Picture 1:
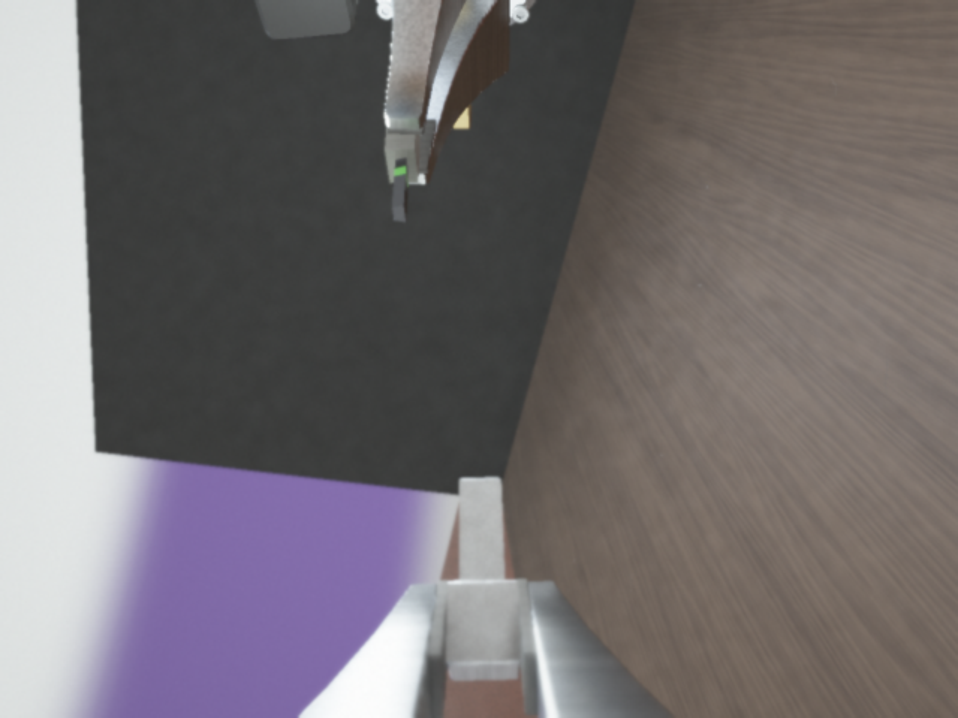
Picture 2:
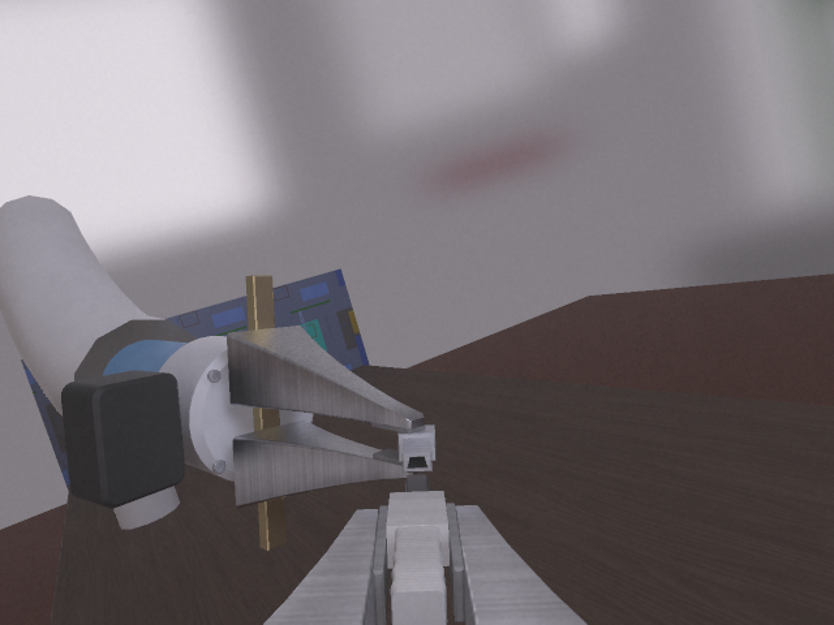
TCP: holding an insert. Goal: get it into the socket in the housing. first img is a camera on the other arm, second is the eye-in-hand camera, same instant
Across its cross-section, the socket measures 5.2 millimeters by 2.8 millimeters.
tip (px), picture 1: (398, 214)
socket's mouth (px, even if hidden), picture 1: (480, 489)
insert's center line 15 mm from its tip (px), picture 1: (402, 161)
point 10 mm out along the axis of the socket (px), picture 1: (479, 427)
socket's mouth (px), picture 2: (417, 462)
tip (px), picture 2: (417, 480)
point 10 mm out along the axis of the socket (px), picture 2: (417, 474)
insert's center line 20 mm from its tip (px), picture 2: (417, 527)
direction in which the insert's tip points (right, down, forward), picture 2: [0.00, -0.06, 1.00]
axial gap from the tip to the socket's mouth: 55.9 mm
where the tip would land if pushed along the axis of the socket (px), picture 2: (416, 410)
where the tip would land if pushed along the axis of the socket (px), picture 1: (380, 492)
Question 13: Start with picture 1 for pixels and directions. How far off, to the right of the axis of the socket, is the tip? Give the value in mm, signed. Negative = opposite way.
-14.2
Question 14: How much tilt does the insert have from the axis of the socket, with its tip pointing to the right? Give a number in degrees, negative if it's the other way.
0.1
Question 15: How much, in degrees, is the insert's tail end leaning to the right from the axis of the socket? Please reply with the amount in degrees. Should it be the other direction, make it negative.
-0.1
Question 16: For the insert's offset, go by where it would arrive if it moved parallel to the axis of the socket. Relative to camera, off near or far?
Far
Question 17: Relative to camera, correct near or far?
Near
